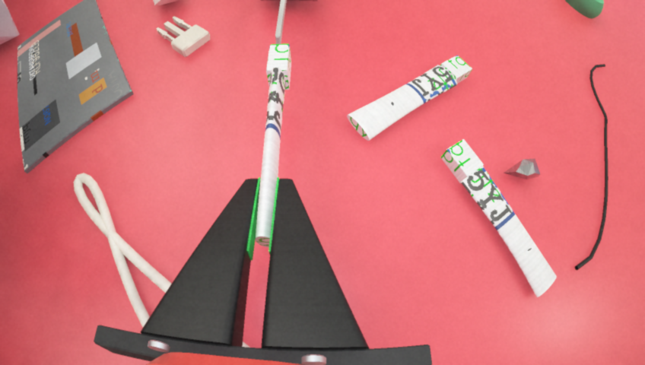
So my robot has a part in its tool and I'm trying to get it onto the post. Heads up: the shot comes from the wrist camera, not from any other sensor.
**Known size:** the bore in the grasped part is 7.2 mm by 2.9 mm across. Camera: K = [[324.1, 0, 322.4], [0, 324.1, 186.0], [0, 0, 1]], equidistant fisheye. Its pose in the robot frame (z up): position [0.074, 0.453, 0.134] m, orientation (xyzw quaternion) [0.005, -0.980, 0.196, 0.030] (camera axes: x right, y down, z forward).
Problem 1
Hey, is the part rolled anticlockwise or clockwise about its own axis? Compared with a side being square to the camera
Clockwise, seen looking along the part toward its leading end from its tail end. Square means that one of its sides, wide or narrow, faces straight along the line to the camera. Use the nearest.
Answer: Anticlockwise
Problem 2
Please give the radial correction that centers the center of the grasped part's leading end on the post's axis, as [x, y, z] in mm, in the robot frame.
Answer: [2.5, 0.0, -2.6]
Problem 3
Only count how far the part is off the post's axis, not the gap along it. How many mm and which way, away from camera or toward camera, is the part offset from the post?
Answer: 2.9 mm toward the camera.
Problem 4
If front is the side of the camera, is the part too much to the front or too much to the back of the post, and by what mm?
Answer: Too much to the front, 2.9 mm.
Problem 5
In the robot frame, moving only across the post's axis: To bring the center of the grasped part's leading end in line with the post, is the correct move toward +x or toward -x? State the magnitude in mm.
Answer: 2.5 mm +x
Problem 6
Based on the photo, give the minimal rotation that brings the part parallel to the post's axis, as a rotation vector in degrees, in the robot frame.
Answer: [0, 0, 0]
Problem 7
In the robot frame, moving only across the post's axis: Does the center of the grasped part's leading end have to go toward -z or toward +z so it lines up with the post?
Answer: -z
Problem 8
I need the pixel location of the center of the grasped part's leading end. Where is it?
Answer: (281, 53)
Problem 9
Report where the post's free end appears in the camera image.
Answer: (277, 41)
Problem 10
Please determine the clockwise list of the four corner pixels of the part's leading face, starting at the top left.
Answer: (269, 43), (289, 43), (291, 63), (273, 63)
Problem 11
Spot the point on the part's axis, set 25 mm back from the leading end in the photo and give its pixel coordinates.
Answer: (276, 95)
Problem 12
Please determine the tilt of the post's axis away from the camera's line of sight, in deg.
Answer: 42
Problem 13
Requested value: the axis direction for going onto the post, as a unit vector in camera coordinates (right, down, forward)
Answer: [0.00, -0.92, 0.39]
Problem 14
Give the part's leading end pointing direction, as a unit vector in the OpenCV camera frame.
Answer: [0.00, -0.92, 0.39]
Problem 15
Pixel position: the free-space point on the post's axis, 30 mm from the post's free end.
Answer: (272, 87)
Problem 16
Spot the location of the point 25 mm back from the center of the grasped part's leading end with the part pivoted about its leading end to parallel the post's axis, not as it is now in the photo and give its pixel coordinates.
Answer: (276, 95)
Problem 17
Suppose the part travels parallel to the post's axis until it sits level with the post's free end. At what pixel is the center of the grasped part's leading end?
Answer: (282, 37)
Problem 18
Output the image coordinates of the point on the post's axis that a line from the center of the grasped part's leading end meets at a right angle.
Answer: (275, 57)
